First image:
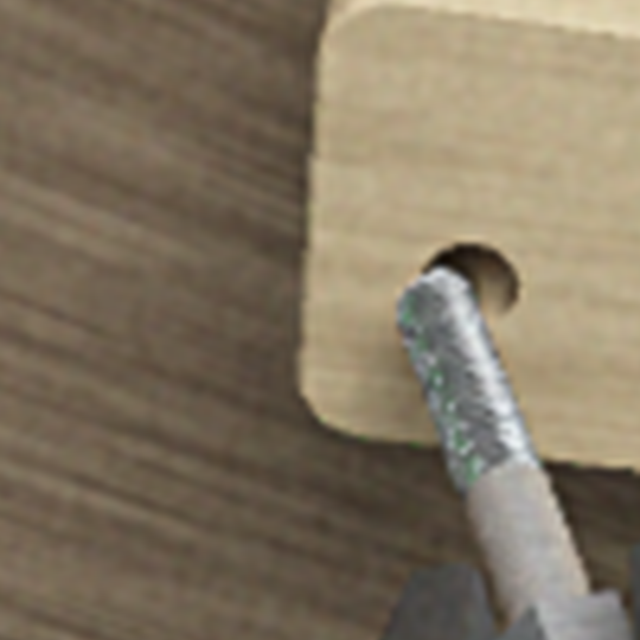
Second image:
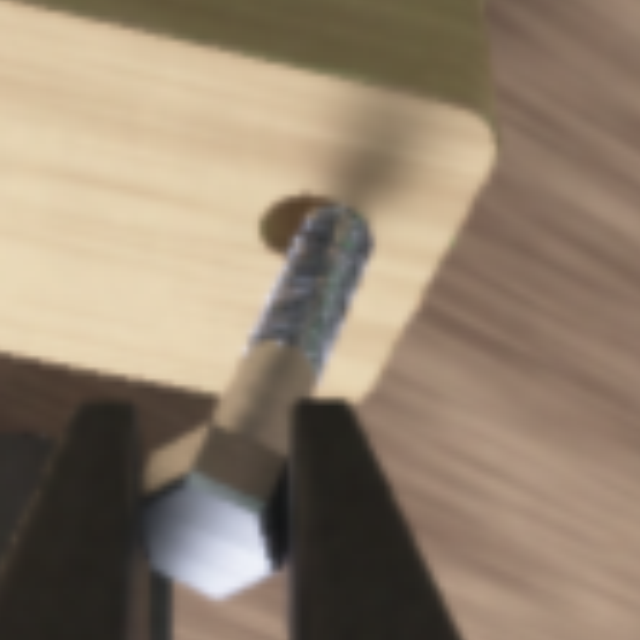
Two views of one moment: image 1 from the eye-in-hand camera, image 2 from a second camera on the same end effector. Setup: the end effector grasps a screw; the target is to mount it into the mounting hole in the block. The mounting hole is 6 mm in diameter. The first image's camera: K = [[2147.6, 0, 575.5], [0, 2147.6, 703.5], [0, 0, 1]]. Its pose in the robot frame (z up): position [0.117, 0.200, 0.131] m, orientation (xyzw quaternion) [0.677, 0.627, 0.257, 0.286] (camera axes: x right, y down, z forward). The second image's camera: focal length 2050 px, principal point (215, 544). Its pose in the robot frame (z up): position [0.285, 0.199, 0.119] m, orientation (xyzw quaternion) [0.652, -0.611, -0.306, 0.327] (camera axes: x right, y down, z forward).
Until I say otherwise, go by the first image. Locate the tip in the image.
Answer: (433, 300)

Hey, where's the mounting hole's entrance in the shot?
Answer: (470, 285)

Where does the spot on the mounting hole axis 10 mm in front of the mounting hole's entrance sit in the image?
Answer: (462, 386)

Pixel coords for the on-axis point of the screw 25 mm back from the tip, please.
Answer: (553, 618)

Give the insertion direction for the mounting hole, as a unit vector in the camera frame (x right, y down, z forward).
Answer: [0.01, -0.71, 0.70]

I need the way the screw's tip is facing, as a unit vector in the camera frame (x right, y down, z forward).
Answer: [-0.29, -0.78, 0.55]

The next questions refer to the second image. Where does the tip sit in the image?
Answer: (339, 236)

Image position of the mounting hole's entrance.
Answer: (304, 227)

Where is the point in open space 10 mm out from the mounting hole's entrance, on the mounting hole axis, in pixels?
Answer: (308, 341)

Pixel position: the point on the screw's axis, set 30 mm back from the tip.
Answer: (211, 523)

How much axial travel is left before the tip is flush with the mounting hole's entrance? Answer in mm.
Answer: 0.9 mm

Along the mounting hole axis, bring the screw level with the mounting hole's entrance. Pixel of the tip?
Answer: (339, 226)

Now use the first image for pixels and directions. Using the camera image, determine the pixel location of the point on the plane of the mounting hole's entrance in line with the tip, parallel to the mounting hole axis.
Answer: (434, 291)

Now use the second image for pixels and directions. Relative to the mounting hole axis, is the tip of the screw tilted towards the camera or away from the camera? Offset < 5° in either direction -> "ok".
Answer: Away

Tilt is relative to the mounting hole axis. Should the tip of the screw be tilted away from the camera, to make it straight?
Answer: No

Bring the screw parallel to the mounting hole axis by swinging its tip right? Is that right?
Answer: No

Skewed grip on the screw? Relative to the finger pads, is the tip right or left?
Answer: Right

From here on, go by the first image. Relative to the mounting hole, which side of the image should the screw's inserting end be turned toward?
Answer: Right

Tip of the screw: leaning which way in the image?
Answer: Left
